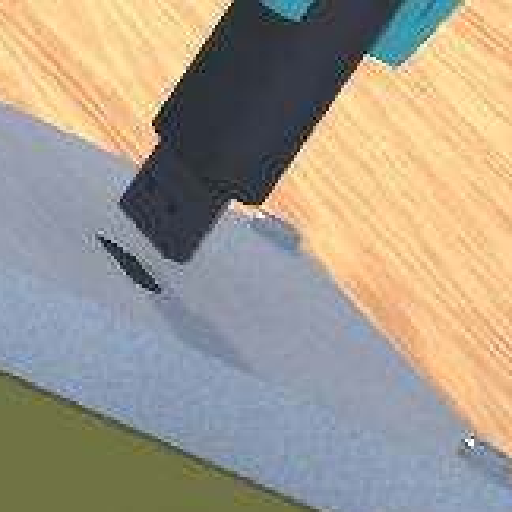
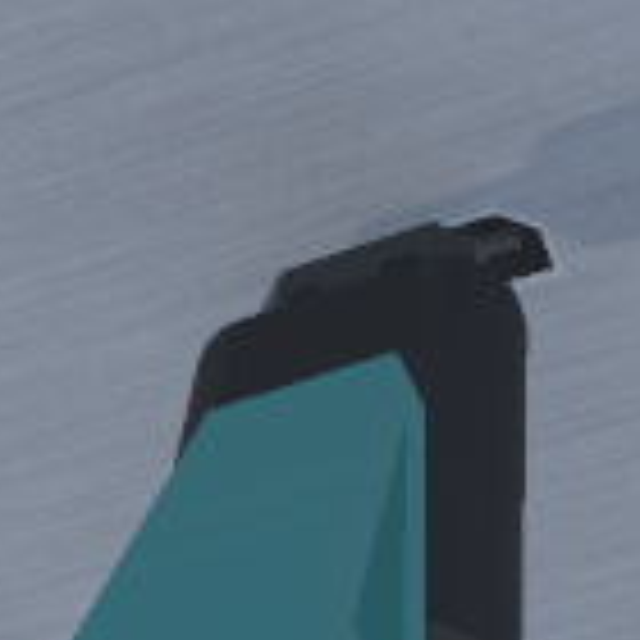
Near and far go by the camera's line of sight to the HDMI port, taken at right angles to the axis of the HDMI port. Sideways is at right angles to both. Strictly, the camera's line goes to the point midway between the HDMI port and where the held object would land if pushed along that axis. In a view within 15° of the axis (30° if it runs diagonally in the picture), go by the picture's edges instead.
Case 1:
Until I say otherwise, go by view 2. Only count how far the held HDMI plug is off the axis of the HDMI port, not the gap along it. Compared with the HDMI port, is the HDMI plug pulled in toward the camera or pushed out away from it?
Pulled in
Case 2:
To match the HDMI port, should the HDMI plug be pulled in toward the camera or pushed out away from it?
Pushed out
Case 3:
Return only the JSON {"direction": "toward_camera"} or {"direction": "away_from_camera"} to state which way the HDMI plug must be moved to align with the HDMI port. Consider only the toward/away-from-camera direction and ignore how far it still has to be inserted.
{"direction": "away_from_camera"}
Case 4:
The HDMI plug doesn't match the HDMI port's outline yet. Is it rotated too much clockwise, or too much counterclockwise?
It's rotated too much counterclockwise.
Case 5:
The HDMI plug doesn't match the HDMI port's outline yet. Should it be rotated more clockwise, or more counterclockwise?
It should be rotated more clockwise.
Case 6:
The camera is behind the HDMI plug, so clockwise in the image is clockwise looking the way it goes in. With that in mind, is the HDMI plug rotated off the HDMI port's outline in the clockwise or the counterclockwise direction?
It's rotated off in the counterclockwise direction.
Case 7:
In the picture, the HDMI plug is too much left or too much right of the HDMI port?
Too much left
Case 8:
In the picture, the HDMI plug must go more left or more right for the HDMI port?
More right
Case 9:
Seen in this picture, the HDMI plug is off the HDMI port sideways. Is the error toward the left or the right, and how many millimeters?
Toward the left, 3.7 mm
